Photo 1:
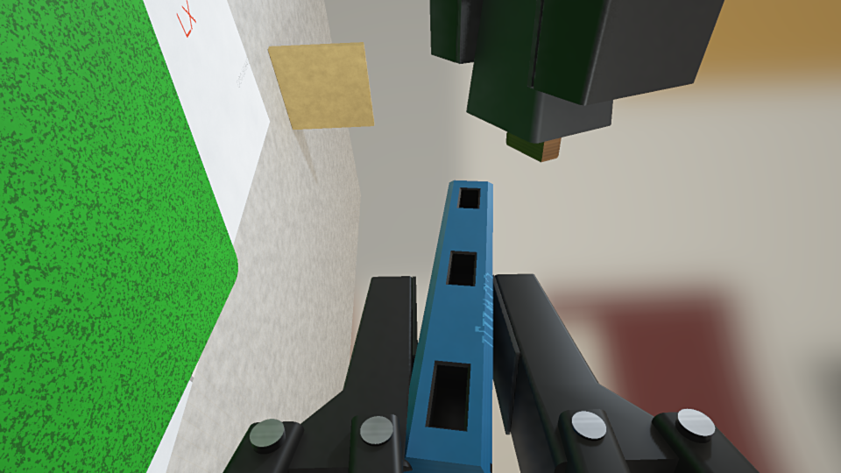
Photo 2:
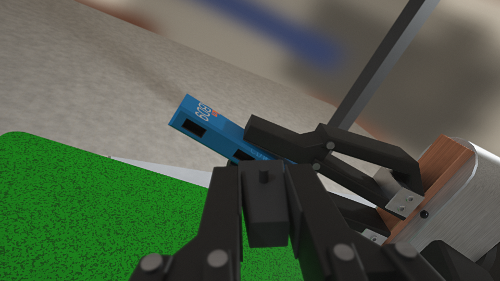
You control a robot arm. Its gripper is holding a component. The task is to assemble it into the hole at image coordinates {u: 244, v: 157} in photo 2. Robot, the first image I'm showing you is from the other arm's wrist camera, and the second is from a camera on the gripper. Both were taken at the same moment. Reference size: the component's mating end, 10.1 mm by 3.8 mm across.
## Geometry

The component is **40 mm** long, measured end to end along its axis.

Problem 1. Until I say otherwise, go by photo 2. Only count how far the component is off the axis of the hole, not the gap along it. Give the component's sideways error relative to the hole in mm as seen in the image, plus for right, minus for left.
+7.3 mm

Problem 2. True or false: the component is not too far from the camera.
True

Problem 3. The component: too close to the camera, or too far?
Too close

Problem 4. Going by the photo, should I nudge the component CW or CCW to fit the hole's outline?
Nudge it 36° CW.

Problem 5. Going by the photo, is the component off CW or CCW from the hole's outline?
It's off 36° CCW.

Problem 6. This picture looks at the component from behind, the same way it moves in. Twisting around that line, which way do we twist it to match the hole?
Clockwise.
